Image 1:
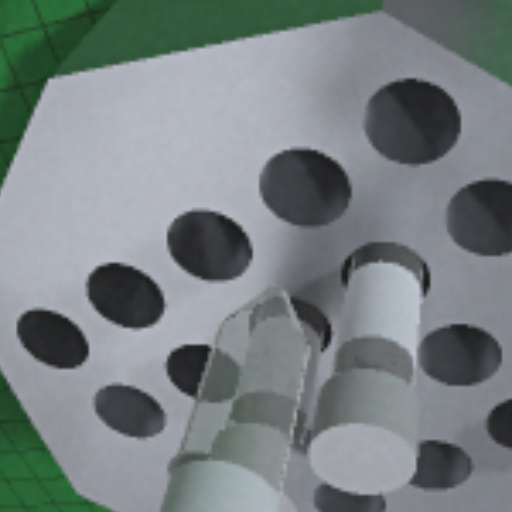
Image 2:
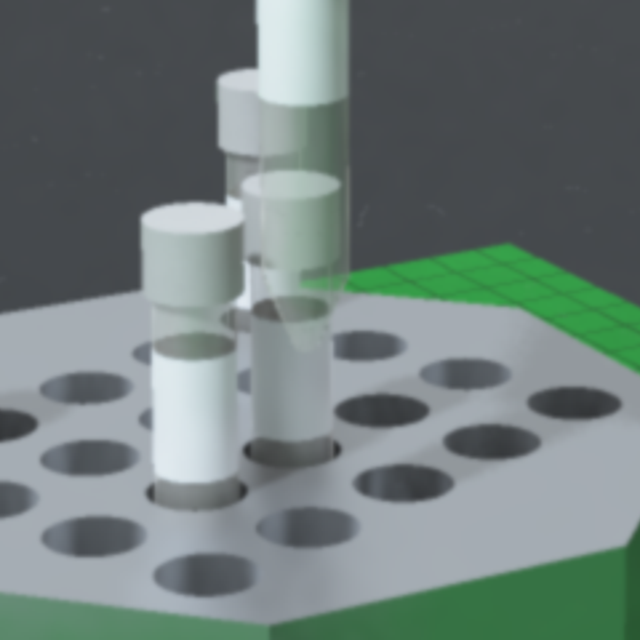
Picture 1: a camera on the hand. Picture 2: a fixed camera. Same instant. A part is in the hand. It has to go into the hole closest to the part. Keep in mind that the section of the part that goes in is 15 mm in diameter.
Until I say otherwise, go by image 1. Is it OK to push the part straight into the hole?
Yes. It's lined up and straight, so slide it straight in.
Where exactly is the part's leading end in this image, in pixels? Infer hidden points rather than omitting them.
[276, 294]
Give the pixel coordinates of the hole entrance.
[304, 188]
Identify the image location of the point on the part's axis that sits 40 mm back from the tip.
[230, 467]
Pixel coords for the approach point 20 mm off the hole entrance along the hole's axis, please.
[287, 247]
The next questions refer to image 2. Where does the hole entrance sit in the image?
[308, 527]
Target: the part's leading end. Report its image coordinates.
[306, 348]
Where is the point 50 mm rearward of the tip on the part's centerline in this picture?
[303, 68]
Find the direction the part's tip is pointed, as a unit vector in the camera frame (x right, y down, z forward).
[0.00, 0.97, 0.23]
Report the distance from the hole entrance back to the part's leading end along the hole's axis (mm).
32.5 mm
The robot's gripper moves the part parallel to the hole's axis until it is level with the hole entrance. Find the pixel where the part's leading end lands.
[307, 525]
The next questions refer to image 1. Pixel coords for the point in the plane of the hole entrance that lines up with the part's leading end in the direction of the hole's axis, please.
[304, 193]
